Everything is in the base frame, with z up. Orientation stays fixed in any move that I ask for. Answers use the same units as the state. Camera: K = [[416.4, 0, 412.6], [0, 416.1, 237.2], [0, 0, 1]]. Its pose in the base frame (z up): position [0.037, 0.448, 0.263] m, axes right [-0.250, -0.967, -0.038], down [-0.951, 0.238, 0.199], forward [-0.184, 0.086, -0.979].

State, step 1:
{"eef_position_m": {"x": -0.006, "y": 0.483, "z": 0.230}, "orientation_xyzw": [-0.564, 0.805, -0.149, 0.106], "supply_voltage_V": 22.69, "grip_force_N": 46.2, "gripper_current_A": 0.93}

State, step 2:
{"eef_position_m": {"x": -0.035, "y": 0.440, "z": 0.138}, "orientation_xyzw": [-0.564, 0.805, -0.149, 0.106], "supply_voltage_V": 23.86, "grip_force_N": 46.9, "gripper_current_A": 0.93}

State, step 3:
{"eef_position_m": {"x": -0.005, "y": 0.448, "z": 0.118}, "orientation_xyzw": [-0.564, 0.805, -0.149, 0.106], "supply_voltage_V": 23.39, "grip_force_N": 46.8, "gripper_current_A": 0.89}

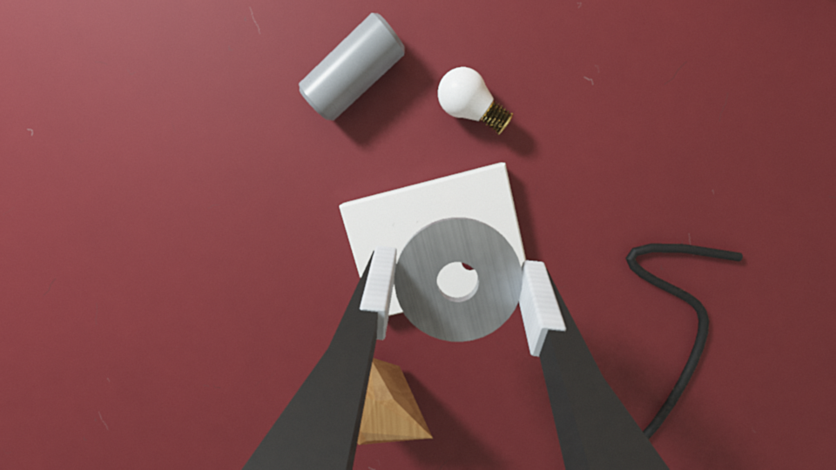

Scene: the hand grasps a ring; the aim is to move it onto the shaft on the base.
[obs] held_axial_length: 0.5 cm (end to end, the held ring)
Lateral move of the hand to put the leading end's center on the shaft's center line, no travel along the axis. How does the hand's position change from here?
{"x": 0.001, "y": -0.006, "z": 0.000}

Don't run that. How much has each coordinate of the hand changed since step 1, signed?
{"x": 0.001, "y": -0.035, "z": -0.112}

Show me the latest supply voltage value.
23.39 V
